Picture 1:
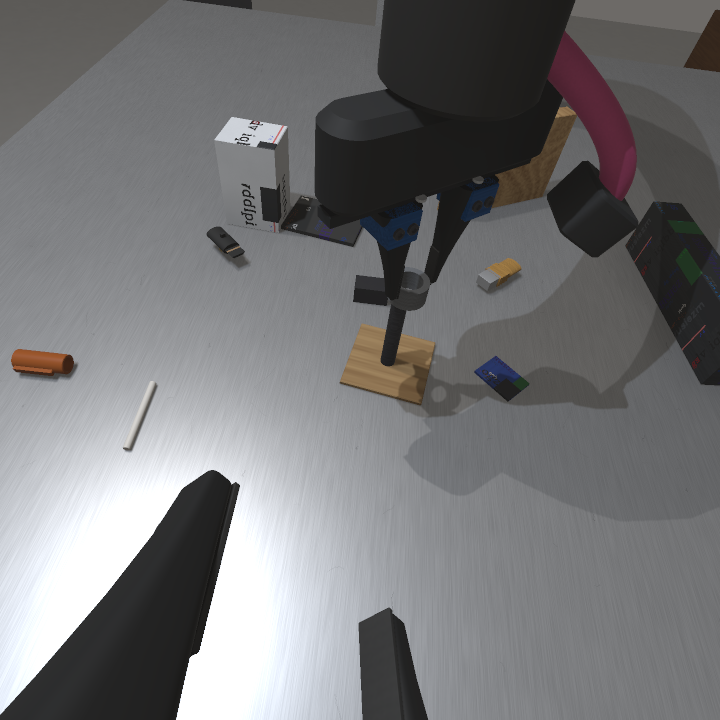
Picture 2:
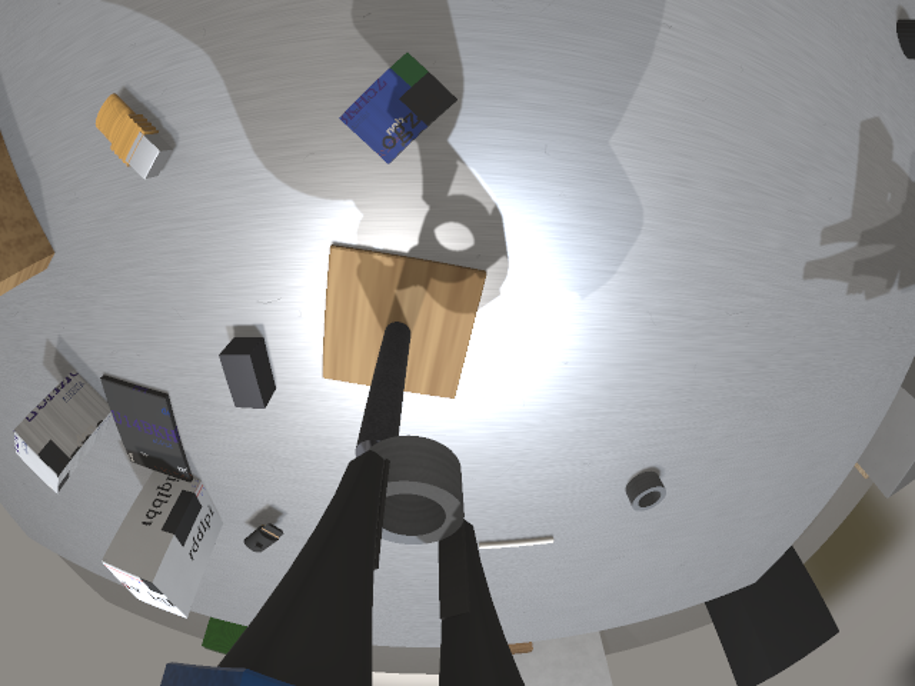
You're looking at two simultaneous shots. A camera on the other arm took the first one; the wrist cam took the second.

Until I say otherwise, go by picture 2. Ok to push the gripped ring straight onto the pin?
No. Move the gripped ring 8.9 mm left and 3.6 mm to the far side. Then slide it straight on.
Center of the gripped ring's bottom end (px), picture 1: (406, 297)
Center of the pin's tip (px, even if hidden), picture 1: (401, 294)
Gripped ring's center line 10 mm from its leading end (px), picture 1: (409, 284)
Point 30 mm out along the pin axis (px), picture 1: (409, 255)
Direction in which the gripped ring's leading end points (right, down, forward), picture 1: [-0.09, 0.62, 0.78]
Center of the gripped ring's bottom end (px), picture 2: (411, 470)
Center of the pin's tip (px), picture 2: (375, 455)
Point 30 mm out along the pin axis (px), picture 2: (359, 560)
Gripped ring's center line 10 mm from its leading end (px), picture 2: (409, 505)
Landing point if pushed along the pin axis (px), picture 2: (412, 449)
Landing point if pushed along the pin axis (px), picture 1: (404, 305)
